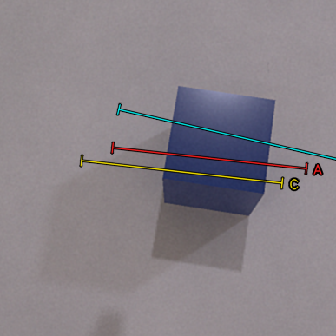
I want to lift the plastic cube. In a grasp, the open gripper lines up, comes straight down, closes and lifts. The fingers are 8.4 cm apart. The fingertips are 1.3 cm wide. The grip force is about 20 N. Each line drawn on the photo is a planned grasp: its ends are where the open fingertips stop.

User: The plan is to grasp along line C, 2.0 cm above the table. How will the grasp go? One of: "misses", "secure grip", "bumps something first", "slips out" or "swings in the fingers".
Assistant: secure grip
